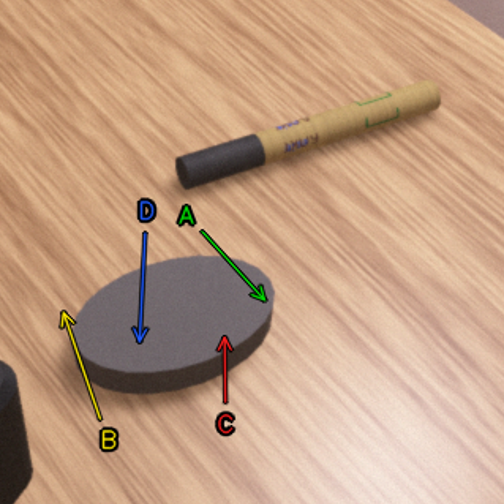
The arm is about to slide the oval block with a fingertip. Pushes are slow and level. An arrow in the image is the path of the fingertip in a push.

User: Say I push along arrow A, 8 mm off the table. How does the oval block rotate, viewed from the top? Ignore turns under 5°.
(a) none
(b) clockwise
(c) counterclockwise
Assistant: b
